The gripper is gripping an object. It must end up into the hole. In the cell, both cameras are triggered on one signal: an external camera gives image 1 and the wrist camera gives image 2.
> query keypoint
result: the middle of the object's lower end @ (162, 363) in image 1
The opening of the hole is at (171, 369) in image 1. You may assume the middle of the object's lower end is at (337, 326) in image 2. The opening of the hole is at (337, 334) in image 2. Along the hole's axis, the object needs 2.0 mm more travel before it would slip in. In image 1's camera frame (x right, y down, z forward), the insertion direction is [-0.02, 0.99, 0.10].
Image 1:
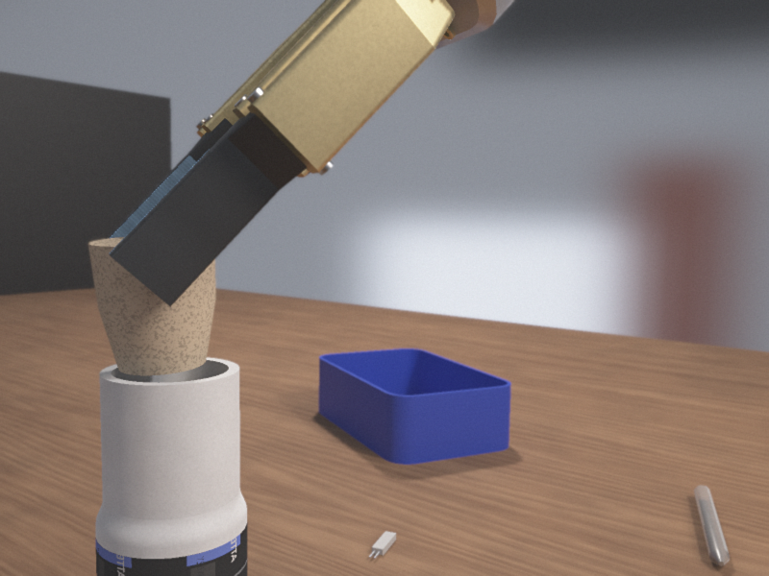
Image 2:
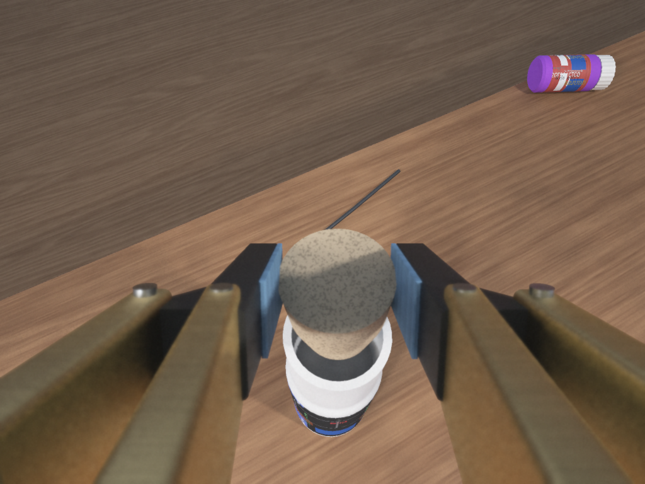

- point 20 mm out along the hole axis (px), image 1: (170, 303)
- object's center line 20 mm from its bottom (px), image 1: (157, 298)
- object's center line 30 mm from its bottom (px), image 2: (336, 288)
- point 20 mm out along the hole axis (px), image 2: (339, 315)
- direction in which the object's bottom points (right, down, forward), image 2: [0.04, 0.55, 0.83]
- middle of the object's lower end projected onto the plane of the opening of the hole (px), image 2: (337, 327)
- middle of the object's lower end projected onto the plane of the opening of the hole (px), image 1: (162, 370)
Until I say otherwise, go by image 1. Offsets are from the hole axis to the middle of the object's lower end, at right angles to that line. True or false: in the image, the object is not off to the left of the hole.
False
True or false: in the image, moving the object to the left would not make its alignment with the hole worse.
False
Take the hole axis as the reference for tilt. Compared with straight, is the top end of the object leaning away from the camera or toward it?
Toward
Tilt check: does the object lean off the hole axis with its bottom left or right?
right
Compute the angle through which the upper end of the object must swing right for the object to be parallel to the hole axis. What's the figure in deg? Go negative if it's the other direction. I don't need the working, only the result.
+3
